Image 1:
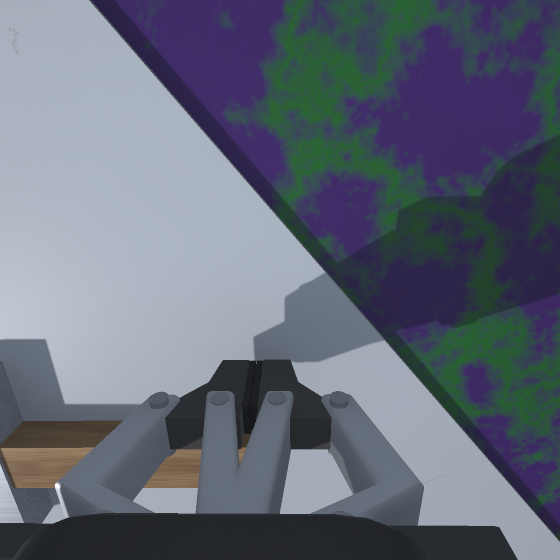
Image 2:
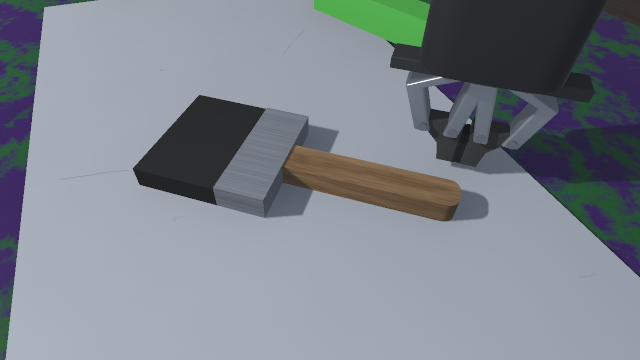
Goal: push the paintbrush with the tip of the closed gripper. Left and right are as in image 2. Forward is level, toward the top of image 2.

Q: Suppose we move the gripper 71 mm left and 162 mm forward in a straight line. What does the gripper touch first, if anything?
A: Nothing
